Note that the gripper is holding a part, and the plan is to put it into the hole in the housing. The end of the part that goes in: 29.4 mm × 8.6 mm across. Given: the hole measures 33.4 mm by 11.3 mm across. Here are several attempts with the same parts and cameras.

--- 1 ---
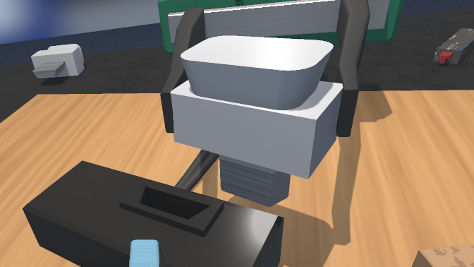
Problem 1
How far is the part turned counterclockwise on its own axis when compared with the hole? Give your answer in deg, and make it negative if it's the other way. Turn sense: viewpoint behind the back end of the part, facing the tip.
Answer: -6.1
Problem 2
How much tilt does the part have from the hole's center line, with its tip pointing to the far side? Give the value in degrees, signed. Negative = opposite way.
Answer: 0.0
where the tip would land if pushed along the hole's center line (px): (249,193)

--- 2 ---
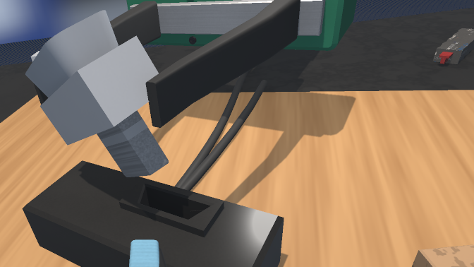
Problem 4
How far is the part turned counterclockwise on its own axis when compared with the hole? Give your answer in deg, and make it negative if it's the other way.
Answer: -14.4
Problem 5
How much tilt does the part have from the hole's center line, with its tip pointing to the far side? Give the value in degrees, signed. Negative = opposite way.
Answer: -18.5
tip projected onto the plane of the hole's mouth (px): (149,194)

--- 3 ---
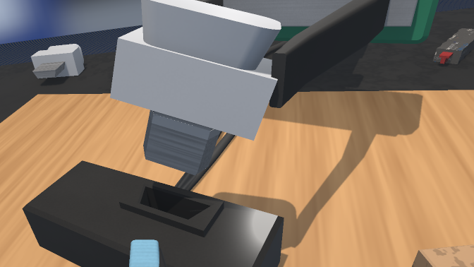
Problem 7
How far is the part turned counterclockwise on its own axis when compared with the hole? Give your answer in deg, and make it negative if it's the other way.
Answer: 16.3
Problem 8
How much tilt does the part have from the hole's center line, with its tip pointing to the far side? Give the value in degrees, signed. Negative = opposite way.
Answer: -1.3
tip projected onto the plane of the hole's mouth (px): (176,192)

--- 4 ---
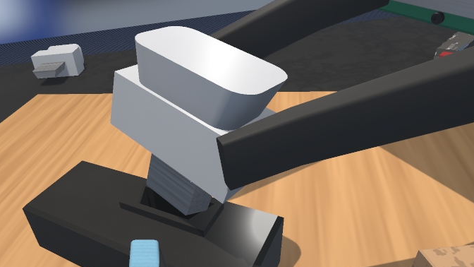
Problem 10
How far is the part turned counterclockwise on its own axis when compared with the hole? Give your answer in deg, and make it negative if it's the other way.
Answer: -10.6
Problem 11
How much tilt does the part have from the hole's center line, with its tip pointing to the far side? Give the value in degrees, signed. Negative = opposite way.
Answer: 6.7
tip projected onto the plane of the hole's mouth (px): (173,207)

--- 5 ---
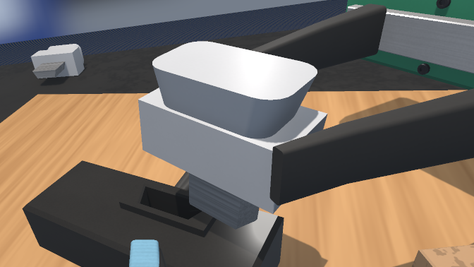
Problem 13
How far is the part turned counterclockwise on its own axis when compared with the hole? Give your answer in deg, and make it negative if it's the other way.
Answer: -9.4
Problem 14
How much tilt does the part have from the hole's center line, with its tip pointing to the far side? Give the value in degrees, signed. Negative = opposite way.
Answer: 3.6
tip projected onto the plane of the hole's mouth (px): (218,213)

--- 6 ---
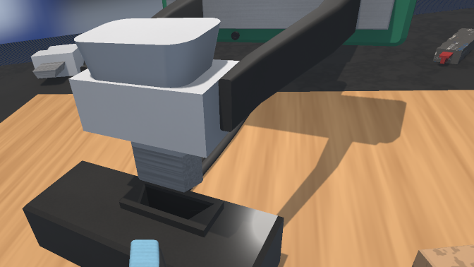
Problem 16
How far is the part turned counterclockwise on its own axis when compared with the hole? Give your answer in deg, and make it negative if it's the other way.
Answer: 0.0
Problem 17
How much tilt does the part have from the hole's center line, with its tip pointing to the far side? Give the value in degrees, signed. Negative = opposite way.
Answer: 0.0
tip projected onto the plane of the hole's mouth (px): (169,201)

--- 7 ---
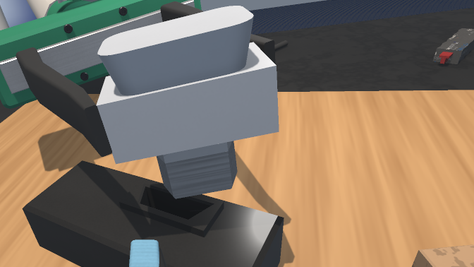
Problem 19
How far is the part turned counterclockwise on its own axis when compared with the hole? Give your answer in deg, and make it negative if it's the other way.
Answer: 33.6
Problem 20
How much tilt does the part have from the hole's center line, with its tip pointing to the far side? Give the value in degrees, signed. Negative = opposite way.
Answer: -1.7
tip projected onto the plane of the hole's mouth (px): (203,211)

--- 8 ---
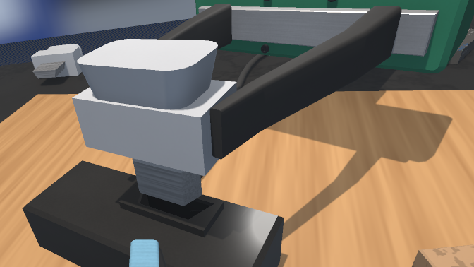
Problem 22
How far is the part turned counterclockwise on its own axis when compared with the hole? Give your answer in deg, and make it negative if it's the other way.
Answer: 0.0
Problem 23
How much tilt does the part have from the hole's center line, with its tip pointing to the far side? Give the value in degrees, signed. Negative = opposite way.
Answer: -0.1
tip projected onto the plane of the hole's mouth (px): (167,201)
